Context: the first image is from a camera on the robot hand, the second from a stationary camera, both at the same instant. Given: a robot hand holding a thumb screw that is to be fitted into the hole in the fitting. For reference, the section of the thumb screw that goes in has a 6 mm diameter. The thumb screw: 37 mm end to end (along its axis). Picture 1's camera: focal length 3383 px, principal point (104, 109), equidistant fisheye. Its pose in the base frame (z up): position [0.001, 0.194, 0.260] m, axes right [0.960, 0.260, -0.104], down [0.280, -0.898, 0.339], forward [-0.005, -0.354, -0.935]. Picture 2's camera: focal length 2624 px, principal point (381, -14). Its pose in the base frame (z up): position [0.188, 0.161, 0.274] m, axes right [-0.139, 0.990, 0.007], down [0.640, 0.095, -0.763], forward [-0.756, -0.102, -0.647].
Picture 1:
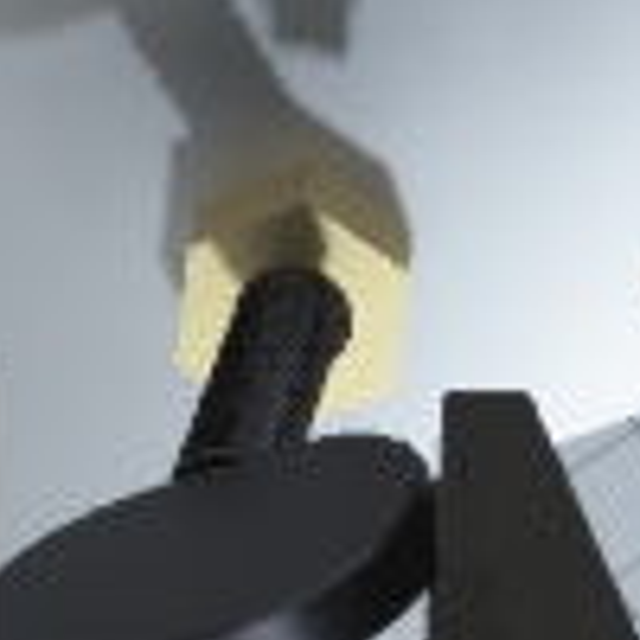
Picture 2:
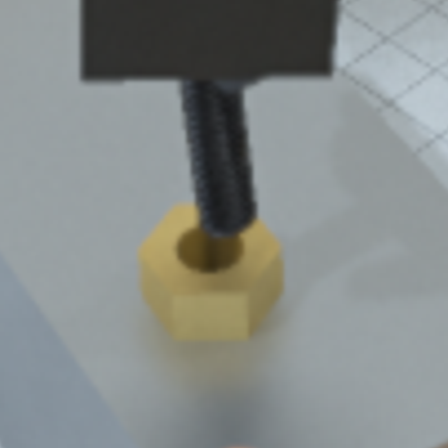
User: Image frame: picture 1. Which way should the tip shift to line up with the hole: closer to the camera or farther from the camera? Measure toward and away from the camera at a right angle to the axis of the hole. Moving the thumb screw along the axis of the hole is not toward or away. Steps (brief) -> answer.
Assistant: Picture 1: tip at (289, 317), hole at (292, 320)
Picture 2: tip at (227, 218), hole at (210, 247)
Let g be the gap along the axis, d the offset away from picture 1's camera, and s the offset to the right in picture 1
s ≈ -0.2 mm
In picture 1 it looks -0.2 mm out along the axis: 0.4 g + 0.92 d = -0.2
In picture 2 it looks 2.7 mm out along the axis: 0.7 g + 0.04 d - 0.72 s = 2.7
Solving: g = 3.8 mm, d = -1.9 mm
Answer: farther

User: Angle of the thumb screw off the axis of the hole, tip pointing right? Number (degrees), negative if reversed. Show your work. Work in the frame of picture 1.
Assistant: Tip at (289, 317)
30 mm back along its center line: (187, 605)
If it were straight, that would be at (254, 577)
The difference has a component of 62.3 px left
At about 21.86 px/mm, that's 62.3 / 21.86 = 2.8 mm
Its back end leans asin(2.8 / 30) = 5° that way, so its tip points right
Answer: 5

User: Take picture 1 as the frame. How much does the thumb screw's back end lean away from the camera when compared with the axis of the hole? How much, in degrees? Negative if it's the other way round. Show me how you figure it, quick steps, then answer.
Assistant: Tip at (289, 317)
30 mm back along its center line: (187, 605)
If it were straight, that would be at (254, 577)
The difference has a component of 39.2 px farther from the camera
At about 19.2 px/mm, that's 39.2 / 19.2 = 2.0 mm
Its back end leans asin(2.0 / 30) = 4° that way, so its tip points closer to the camera
Answer: 4
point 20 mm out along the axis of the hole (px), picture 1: (271, 480)
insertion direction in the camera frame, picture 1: [0.10, -0.34, 0.94]
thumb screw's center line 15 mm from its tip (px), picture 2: (212, 93)
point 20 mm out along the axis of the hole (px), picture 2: (202, 95)
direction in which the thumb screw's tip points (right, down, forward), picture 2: [0.06, 0.82, 0.57]
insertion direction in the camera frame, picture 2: [-0.01, 0.76, 0.65]
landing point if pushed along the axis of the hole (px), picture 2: (228, 246)
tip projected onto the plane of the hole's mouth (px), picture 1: (293, 289)
